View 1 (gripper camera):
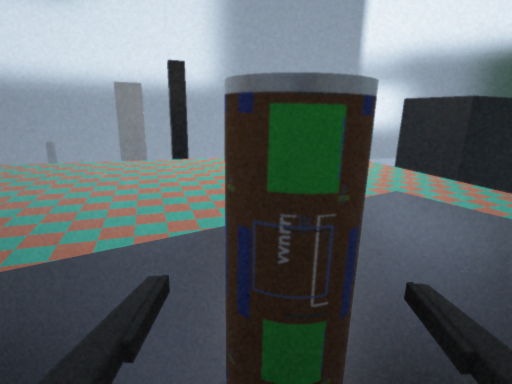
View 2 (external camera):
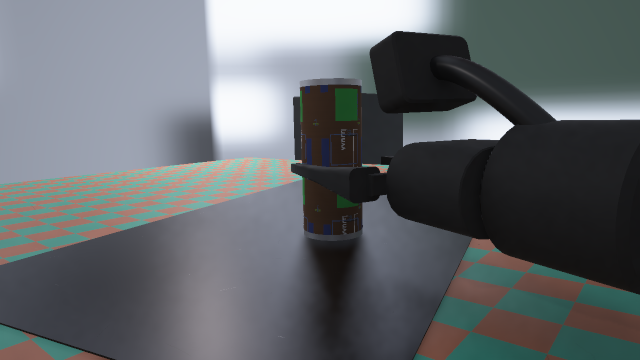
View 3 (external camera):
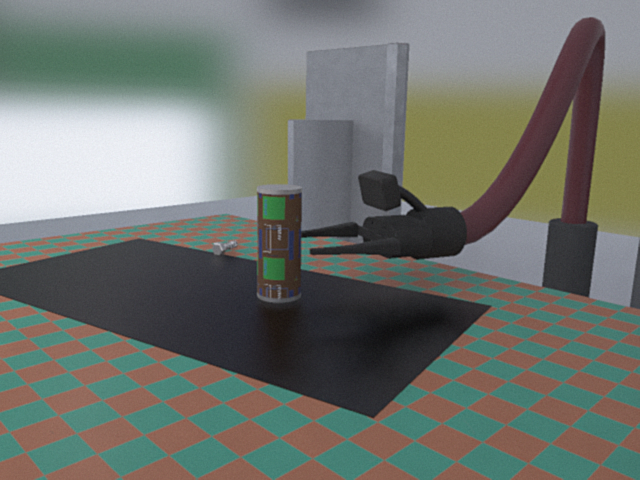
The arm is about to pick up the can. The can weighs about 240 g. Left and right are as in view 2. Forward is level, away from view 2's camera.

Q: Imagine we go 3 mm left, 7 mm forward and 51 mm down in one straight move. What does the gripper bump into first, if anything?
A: The table
